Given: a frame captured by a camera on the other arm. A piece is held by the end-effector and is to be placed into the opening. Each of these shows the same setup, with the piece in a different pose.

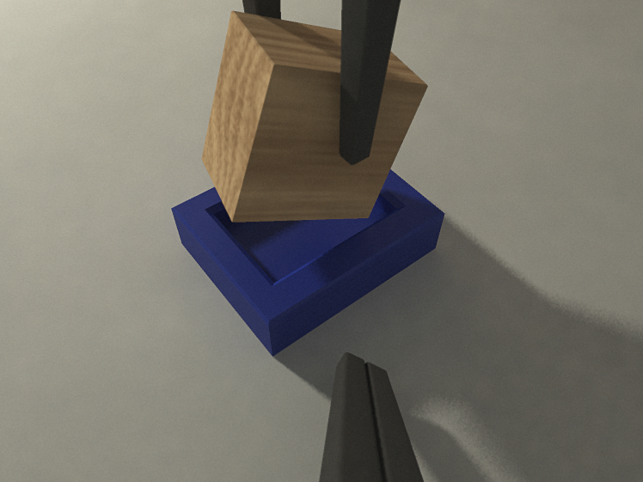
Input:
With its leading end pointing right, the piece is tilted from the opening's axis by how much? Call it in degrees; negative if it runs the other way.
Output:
-17.8

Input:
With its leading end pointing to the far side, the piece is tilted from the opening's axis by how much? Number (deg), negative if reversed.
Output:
-11.3

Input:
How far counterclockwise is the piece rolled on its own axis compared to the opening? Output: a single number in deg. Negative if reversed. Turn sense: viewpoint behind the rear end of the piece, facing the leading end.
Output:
-14.3

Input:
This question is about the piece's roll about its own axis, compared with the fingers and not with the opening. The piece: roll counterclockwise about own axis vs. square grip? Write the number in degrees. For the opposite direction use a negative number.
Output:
-14.1
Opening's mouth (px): (306, 207)
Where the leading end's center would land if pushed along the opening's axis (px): (287, 214)
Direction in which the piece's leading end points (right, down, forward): [-0.31, 0.74, 0.60]

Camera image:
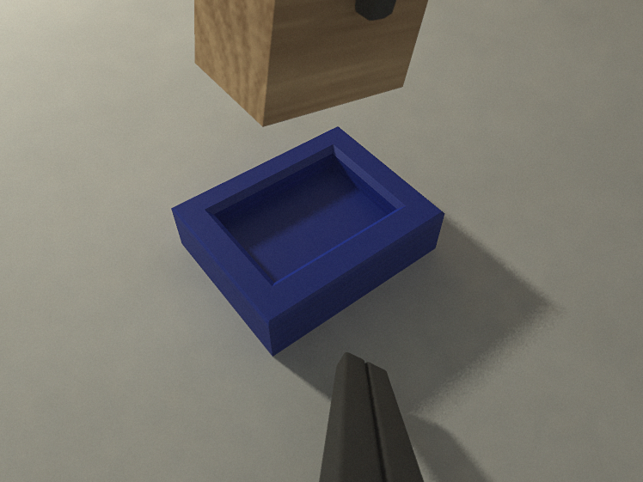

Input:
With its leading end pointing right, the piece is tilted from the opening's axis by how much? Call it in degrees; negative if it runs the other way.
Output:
-8.9

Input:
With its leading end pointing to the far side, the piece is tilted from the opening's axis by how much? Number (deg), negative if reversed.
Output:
-5.0

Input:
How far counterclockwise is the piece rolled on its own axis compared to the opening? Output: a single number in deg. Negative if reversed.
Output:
0.0
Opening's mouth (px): (306, 207)
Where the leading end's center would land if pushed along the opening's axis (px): (305, 206)
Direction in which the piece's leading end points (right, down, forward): [-0.17, 0.68, 0.71]

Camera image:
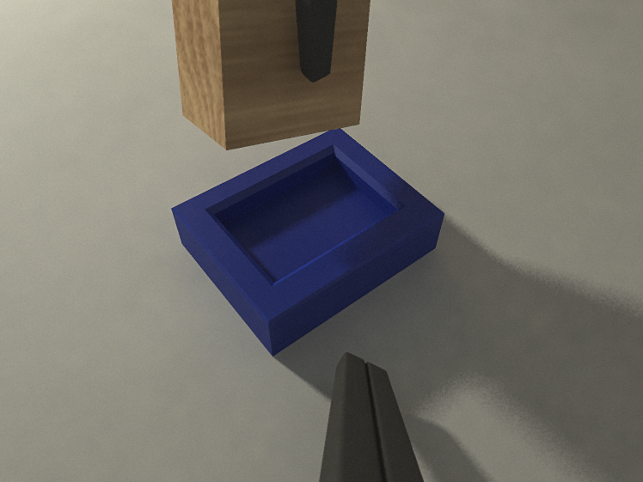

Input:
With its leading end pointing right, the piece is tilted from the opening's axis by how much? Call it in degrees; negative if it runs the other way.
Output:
-3.5

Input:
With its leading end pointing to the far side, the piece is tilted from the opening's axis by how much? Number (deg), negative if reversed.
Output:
-18.1

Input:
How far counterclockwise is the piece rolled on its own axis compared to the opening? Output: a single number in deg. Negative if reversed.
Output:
-4.5

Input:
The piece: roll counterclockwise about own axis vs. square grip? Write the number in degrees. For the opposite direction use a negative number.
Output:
-7.4
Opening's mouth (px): (306, 207)
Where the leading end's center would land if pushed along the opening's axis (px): (276, 178)
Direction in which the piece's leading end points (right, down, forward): [-0.06, 0.83, 0.55]

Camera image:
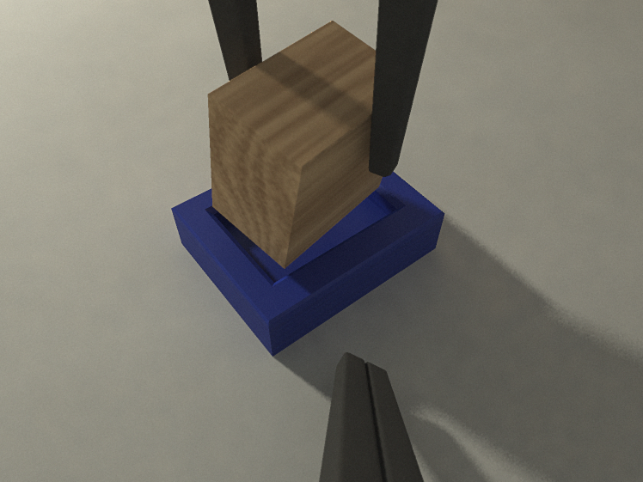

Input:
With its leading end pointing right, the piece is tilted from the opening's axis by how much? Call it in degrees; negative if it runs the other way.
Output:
-7.5

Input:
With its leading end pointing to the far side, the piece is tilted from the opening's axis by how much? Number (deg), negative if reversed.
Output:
7.3

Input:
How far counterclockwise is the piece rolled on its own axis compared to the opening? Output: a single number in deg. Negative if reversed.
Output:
11.1

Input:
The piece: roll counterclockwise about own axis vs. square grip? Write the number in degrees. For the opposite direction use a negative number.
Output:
-12.7
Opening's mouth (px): (306, 207)
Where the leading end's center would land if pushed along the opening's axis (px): (299, 211)
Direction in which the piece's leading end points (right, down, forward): [-0.16, 0.51, 0.84]

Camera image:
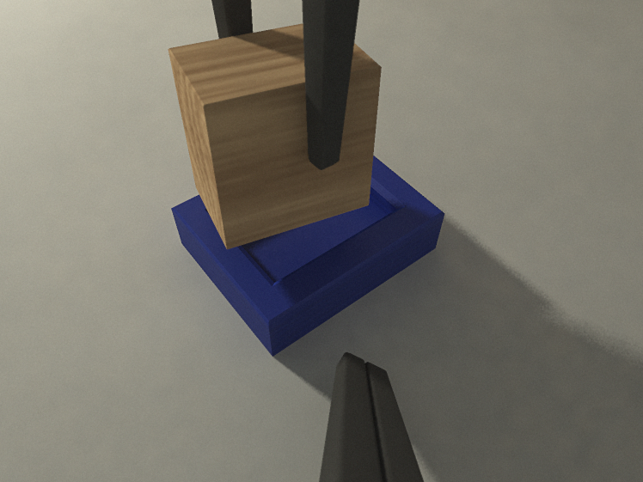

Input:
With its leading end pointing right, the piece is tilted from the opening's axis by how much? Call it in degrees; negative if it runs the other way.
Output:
-0.4

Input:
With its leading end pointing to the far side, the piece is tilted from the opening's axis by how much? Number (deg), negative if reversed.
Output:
-5.6

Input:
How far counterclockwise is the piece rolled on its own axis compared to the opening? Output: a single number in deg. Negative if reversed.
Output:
-12.4

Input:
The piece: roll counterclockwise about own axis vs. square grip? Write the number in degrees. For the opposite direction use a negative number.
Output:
-12.4
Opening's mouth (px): (306, 207)
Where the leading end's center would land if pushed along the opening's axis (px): (282, 218)
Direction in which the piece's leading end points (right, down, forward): [-0.02, 0.69, 0.72]

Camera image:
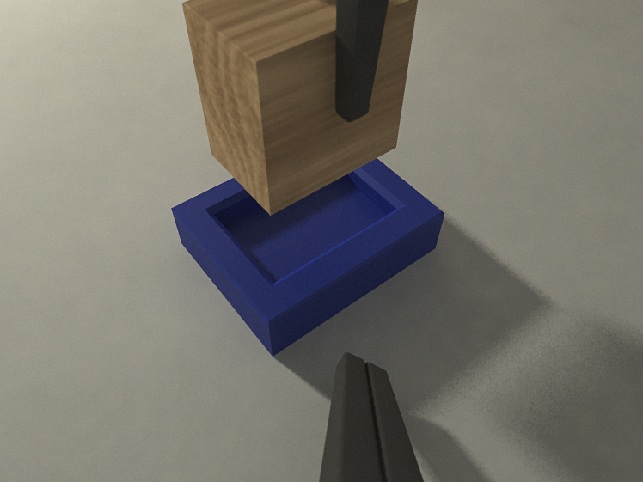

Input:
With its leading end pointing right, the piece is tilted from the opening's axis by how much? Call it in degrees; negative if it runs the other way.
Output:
0.0

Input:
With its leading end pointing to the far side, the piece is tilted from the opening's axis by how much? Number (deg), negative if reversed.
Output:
0.0

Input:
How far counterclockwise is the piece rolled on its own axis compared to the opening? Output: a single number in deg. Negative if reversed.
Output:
0.0

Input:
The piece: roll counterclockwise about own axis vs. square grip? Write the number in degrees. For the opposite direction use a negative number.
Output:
0.0
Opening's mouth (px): (306, 207)
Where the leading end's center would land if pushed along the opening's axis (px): (306, 207)
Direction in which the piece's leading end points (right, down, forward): [-0.02, 0.62, 0.79]

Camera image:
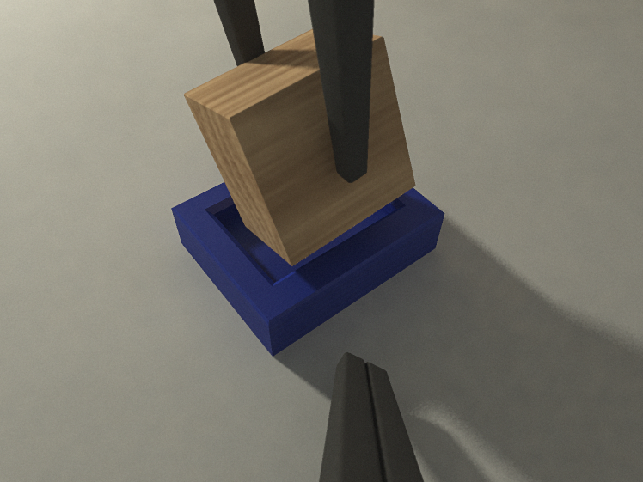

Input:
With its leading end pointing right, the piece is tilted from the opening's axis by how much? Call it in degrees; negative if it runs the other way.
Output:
16.7

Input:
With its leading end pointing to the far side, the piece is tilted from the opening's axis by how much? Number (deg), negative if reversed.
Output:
-12.9

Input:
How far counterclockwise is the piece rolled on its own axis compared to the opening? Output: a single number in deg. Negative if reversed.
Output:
-2.6

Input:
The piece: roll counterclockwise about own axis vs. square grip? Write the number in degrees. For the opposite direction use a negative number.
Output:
-1.5
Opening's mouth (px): (306, 207)
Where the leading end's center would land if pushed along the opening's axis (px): (328, 226)
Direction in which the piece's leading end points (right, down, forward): [0.27, 0.75, 0.61]

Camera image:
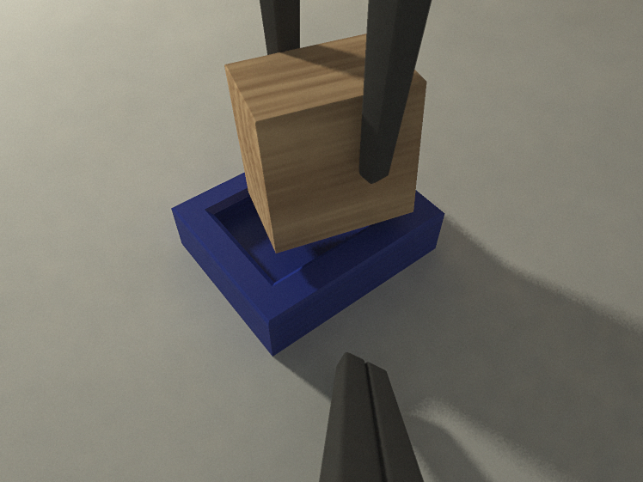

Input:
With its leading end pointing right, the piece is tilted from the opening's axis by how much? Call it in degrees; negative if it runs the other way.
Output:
3.1

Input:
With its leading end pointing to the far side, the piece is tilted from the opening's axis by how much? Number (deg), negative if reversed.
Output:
-4.4

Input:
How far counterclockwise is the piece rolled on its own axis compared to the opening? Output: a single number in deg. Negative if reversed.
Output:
-17.0

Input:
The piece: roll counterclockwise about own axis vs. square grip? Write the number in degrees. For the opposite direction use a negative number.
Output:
-17.0
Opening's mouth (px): (306, 207)
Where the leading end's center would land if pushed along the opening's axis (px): (328, 210)
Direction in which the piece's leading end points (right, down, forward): [0.03, 0.67, 0.74]
